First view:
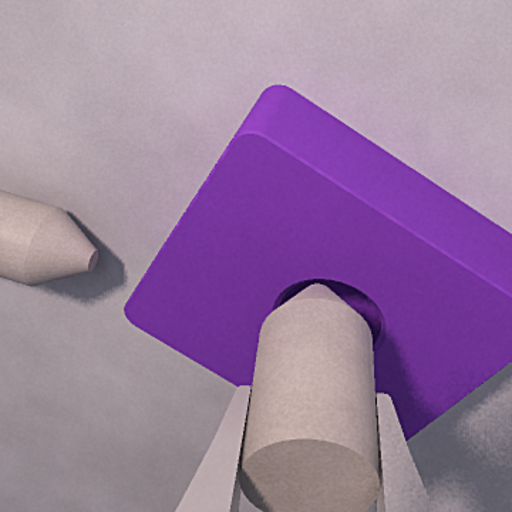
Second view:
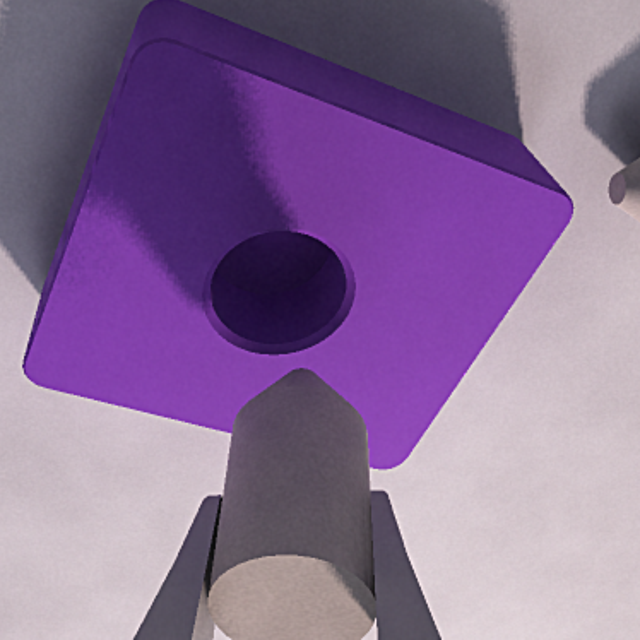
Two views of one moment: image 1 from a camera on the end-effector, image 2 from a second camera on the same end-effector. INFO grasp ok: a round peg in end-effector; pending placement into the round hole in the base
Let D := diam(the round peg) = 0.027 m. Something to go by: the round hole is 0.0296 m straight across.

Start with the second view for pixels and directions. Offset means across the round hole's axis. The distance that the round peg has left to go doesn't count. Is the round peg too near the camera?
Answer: No

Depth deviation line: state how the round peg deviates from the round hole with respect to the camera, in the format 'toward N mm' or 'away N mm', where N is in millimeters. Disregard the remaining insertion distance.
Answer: away 17.9 mm

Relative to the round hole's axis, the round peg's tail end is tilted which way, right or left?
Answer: Left

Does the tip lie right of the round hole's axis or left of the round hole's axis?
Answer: Right

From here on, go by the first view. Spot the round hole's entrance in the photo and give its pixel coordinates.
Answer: (328, 324)

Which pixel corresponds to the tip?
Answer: (317, 294)

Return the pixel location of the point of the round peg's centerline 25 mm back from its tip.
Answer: (314, 369)

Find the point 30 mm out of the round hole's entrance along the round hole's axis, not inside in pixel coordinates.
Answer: (307, 409)

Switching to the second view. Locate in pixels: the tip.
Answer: (302, 381)

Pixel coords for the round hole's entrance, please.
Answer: (279, 294)

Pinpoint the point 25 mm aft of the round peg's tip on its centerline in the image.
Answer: (298, 471)

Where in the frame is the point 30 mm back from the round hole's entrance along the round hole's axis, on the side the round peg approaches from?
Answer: (296, 389)

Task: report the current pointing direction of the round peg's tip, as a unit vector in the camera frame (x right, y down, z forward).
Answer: [0.06, -0.52, 0.85]

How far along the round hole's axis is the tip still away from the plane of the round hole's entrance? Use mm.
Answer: 8.1 mm

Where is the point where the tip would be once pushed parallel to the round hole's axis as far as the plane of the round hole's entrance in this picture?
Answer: (297, 357)

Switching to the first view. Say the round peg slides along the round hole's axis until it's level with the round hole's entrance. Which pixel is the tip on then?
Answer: (323, 274)
